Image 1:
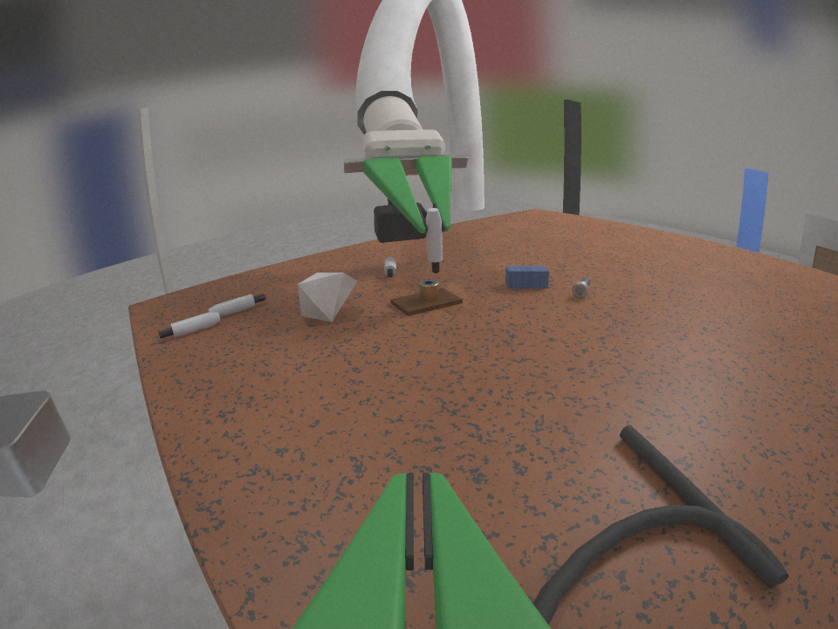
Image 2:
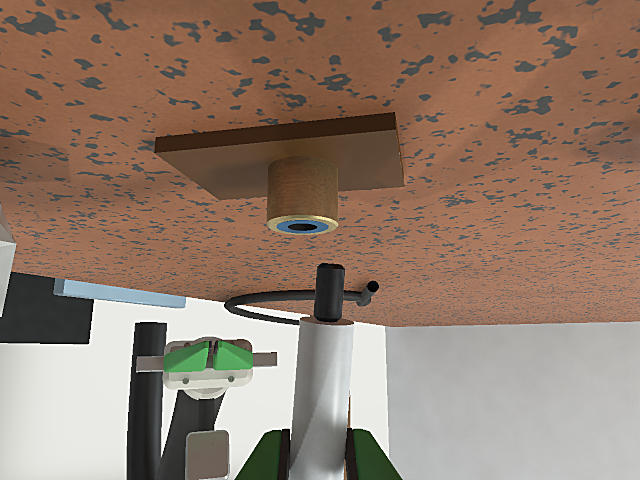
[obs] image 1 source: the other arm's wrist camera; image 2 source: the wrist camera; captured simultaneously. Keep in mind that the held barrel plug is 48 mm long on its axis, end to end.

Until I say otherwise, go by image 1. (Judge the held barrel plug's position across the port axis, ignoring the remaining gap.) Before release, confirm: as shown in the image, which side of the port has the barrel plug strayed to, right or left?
Right

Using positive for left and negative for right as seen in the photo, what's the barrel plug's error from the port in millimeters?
-5.4 mm

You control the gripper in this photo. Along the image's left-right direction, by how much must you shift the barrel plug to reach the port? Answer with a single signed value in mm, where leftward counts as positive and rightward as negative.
+5.4 mm

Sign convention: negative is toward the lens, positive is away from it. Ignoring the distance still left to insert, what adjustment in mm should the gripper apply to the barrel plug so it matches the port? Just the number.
-1.6

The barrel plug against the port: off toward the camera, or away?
away

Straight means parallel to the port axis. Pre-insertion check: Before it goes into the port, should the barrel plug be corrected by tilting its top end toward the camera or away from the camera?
Its top end should be tilted 13° away from the camera.
